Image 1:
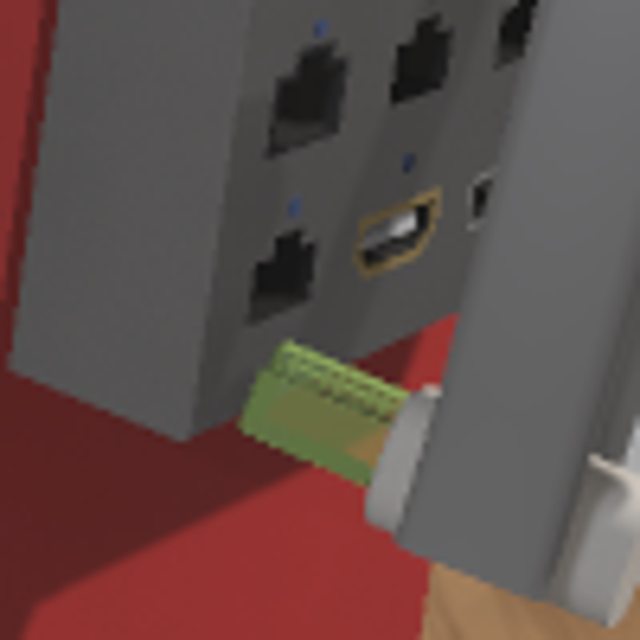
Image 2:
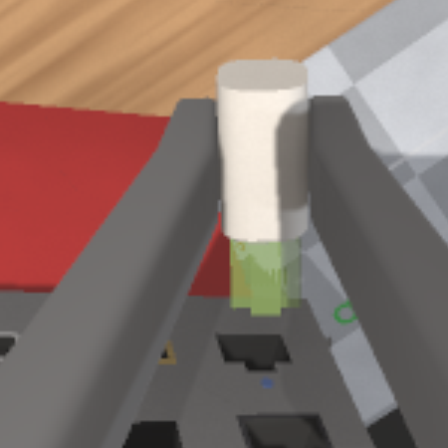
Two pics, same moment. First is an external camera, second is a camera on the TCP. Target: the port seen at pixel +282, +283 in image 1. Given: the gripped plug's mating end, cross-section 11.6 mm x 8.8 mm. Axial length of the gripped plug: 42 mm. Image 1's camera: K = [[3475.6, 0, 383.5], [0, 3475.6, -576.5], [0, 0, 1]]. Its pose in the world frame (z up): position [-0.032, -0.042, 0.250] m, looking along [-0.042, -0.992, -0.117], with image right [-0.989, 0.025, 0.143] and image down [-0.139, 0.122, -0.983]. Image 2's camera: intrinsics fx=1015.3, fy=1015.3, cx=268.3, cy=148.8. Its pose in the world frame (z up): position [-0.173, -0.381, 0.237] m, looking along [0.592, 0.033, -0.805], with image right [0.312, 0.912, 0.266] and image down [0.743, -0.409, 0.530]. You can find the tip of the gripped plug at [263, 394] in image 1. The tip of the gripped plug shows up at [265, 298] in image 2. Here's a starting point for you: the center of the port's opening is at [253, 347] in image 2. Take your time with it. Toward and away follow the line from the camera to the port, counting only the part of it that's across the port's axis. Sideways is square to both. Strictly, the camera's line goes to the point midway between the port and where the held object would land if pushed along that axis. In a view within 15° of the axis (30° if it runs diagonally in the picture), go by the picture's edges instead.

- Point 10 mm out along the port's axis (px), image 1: [362, 313]
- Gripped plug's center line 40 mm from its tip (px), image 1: [621, 550]
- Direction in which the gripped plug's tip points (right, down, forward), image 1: [-0.91, -0.31, 0.29]
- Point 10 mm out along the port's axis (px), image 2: [268, 301]
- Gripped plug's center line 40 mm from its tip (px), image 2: [262, 84]
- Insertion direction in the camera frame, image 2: [-0.25, 0.84, 0.47]
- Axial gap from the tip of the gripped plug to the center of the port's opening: 2 mm
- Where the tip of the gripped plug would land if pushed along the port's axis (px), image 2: [262, 308]
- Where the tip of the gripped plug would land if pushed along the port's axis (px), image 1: [245, 386]
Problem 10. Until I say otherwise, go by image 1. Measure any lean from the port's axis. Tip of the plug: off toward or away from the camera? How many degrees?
Toward, 15.6°
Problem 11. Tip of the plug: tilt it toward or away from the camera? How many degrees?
Away, 15.6°
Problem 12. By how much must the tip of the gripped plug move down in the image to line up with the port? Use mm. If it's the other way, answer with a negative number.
-11
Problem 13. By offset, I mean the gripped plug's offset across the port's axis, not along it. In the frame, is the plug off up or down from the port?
down
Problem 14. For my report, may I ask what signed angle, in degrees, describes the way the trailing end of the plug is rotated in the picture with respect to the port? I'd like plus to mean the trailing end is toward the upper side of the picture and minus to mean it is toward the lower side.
-1.9°
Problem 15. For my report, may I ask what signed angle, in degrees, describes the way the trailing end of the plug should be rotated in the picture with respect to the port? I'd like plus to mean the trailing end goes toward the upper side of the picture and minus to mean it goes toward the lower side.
+1.9°
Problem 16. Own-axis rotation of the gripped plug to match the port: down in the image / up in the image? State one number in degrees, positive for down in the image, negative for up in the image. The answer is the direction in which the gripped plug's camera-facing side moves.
15.8
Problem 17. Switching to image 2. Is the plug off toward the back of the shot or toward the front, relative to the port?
Toward the back
